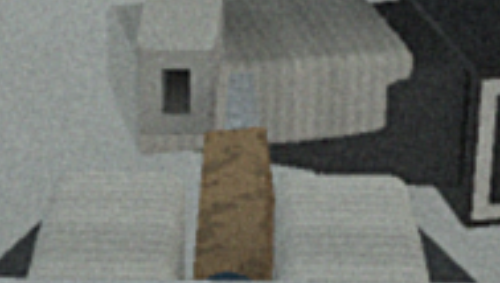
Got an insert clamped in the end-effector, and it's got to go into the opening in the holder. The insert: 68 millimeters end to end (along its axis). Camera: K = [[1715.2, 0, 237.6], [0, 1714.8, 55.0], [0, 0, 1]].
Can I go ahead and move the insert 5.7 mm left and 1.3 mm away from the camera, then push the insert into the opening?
Not yet. Tilt the insert's rear end 6 degrees towards the camera, pivoting on its tip. Turn it 7 degrees clockwise, as seen from its rear end. Then make that move, and guide it straight in.
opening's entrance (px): (175, 91)
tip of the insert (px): (244, 88)
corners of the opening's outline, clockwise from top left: (160, 68), (190, 68), (190, 114), (161, 114)
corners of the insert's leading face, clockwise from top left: (232, 73), (251, 71), (255, 102), (236, 104)
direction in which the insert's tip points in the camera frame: [0.03, -0.49, 0.87]
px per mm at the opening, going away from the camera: 10.8
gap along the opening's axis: 0.8 mm
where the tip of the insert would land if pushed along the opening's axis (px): (244, 84)
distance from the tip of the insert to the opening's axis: 5.8 mm
